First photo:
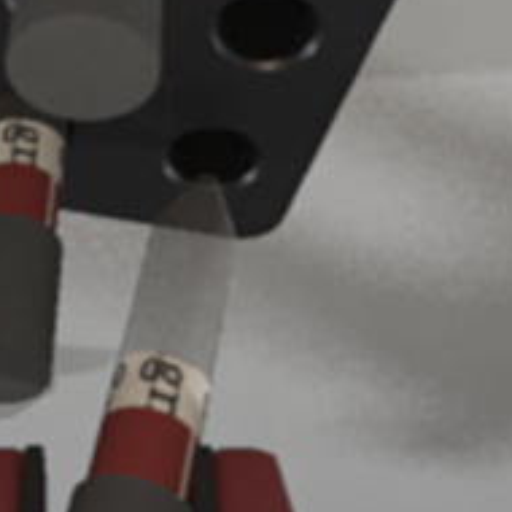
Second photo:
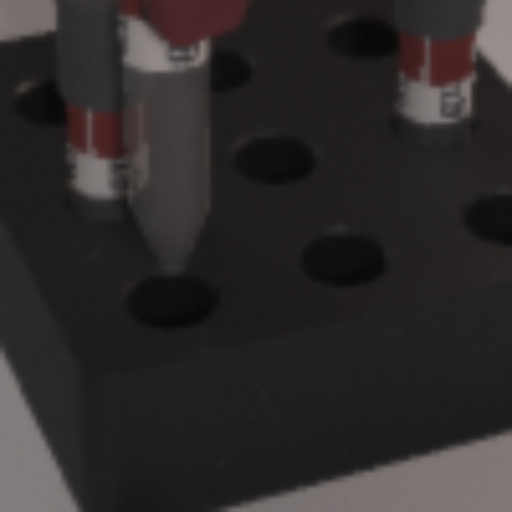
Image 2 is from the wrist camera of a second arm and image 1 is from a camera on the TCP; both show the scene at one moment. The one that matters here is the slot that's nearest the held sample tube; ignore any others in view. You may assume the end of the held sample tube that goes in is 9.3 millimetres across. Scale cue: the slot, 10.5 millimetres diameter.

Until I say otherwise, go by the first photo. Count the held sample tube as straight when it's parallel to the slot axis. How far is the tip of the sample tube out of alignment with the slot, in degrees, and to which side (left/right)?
10 degrees, right
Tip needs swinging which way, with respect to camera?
Toward the camera.
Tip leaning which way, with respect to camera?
Away from the camera.
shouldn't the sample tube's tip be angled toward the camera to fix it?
yes
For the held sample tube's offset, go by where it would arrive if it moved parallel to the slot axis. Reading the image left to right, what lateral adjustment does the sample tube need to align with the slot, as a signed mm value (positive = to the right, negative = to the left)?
+0.6 mm
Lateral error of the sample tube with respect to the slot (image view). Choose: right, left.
Left
